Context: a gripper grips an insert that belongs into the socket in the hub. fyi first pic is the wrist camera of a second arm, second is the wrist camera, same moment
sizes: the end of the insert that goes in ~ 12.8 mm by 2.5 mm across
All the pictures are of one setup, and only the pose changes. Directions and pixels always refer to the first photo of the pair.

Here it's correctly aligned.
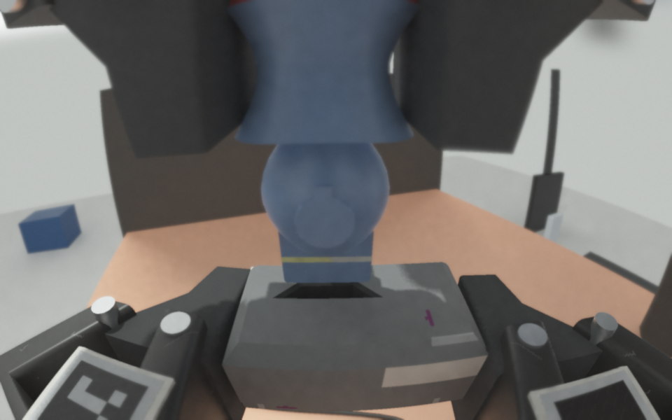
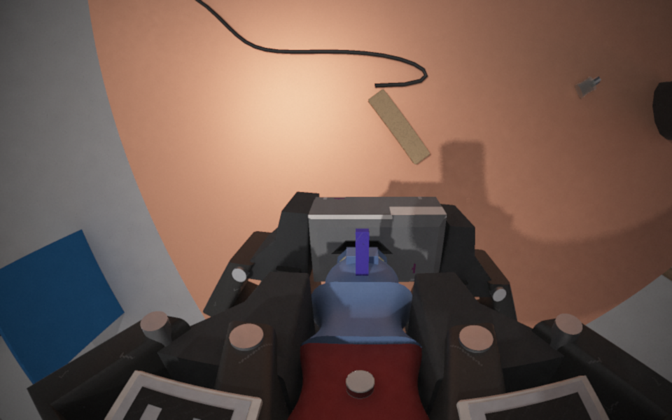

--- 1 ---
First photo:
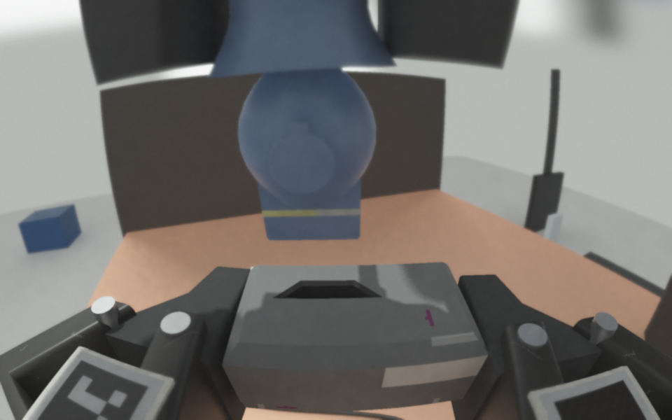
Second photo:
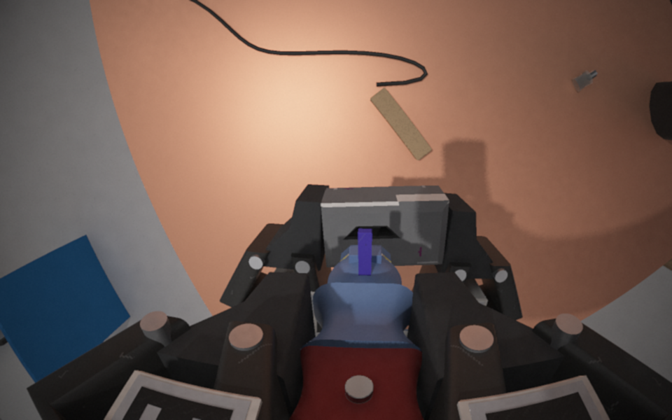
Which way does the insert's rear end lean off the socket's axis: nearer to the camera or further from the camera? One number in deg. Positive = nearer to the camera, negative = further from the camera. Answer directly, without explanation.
2.4
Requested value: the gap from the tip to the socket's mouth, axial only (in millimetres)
9.9 mm

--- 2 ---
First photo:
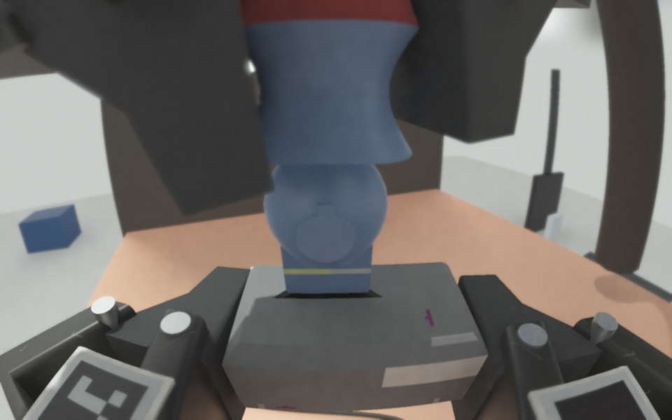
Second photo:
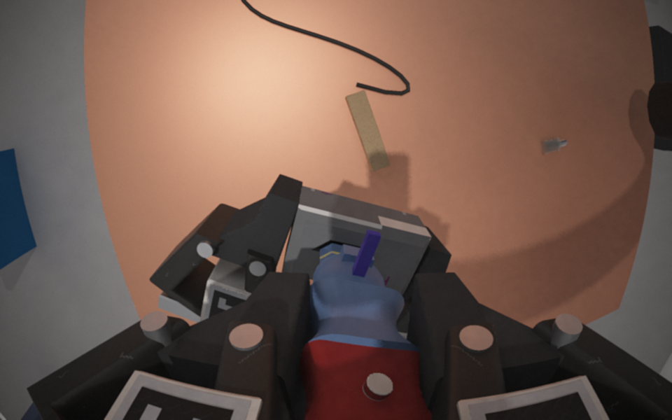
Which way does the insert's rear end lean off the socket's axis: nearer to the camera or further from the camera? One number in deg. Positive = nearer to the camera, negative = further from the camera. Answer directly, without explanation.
-0.2
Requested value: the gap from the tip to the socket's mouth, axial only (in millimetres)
0.2 mm

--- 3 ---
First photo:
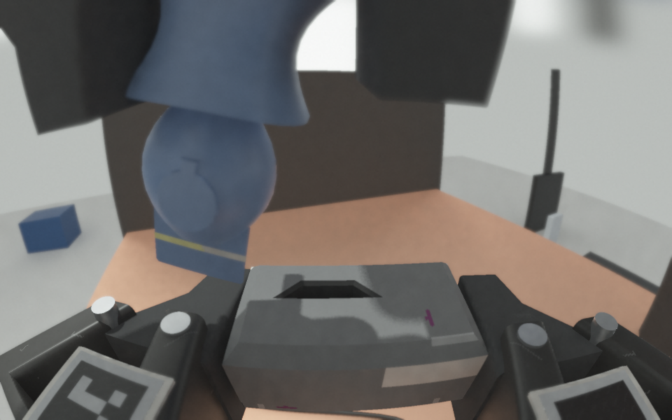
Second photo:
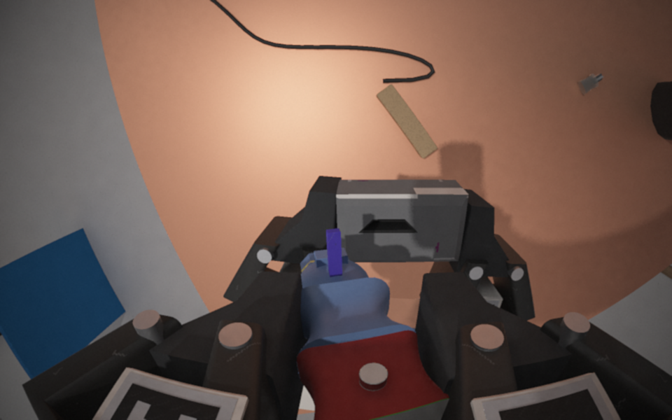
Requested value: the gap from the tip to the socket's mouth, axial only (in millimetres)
7.8 mm

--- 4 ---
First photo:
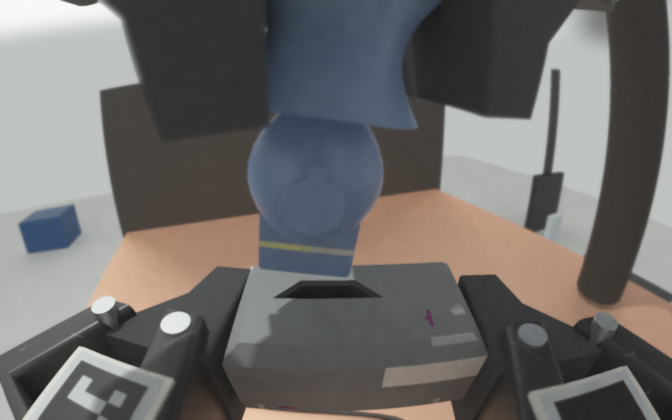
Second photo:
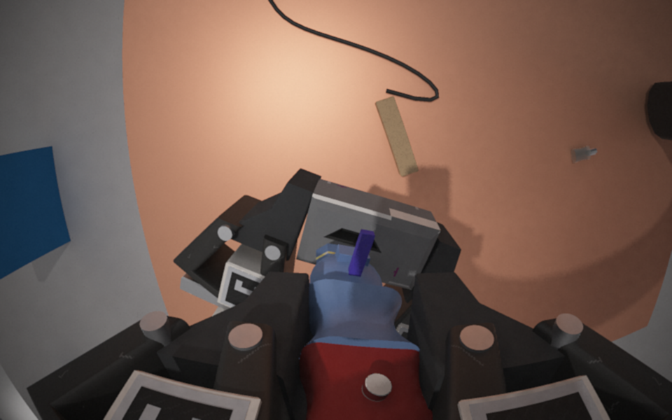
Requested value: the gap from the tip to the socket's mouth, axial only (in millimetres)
5.3 mm
